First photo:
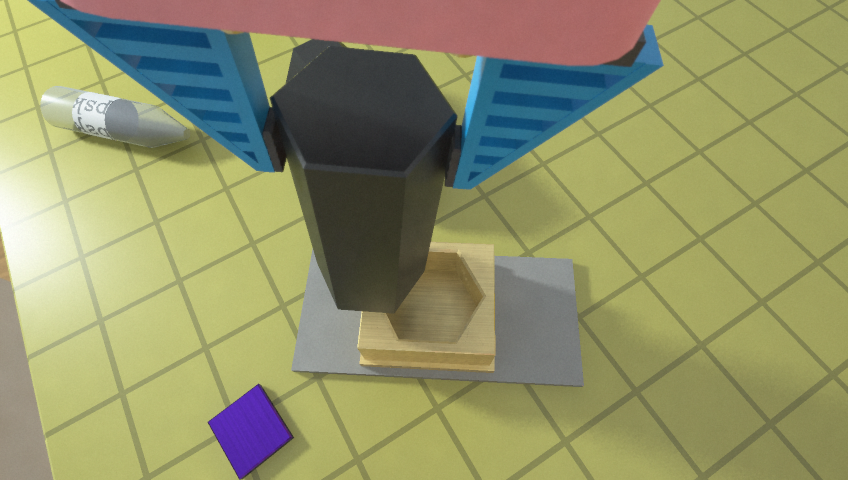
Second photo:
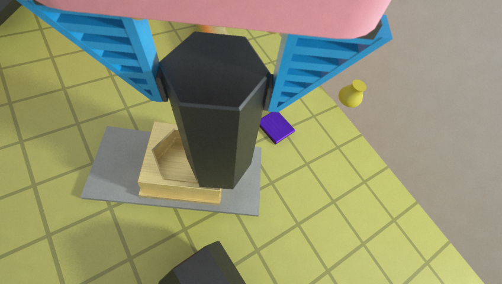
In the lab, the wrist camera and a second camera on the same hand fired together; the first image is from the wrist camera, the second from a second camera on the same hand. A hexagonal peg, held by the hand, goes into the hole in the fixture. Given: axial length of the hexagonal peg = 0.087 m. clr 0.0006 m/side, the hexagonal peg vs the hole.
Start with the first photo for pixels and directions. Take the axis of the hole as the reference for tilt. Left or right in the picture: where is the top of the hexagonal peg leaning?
Right
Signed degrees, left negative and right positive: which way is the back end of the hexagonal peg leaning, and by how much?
+6.4°
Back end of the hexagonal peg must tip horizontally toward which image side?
Left
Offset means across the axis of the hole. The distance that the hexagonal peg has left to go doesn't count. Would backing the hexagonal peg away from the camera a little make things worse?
Yes
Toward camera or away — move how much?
11.8 mm toward the camera.
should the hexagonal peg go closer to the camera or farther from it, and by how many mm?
closer to the camera, 11.8 mm
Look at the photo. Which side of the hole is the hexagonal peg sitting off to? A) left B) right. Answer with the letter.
A
